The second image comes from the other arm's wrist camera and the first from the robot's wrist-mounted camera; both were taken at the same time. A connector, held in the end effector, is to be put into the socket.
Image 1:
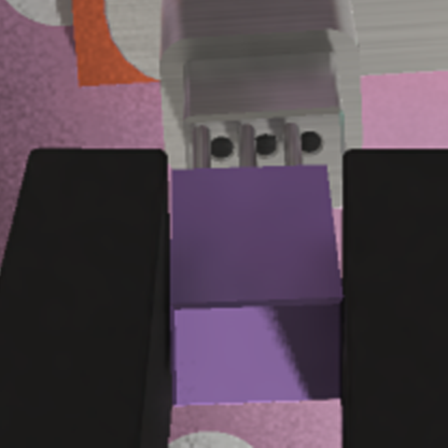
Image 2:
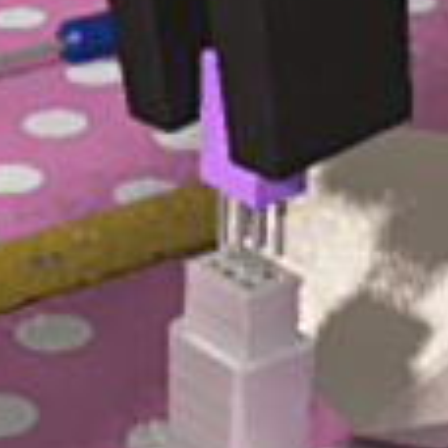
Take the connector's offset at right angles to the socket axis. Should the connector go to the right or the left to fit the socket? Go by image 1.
It should go to the right.

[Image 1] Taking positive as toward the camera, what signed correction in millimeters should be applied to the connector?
-2.3 mm

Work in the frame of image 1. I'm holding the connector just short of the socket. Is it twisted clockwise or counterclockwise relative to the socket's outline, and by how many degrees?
Clockwise, 2 degrees.

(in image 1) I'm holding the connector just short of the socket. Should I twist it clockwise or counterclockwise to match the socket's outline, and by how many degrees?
Counterclockwise, 2 degrees.

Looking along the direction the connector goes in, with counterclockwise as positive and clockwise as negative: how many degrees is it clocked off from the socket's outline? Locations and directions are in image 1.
-2°
